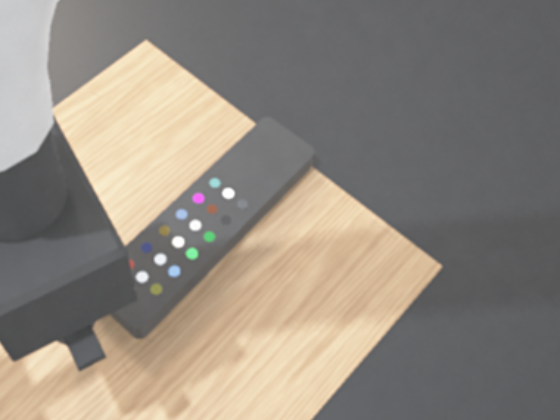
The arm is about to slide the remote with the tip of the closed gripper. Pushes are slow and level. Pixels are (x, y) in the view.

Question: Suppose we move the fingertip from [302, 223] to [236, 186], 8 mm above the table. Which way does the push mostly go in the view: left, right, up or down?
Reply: left

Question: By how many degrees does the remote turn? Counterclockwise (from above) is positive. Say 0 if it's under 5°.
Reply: 20
